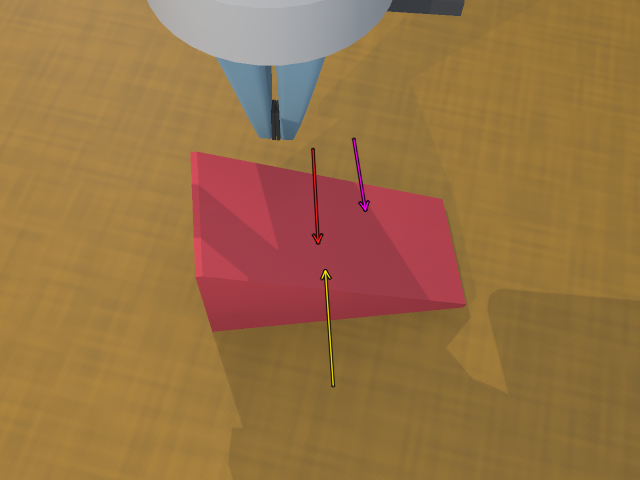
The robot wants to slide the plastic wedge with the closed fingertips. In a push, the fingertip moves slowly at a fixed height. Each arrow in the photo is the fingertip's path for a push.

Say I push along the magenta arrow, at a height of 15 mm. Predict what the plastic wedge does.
It slides, and turns clockwise by about 15° (seen from above).
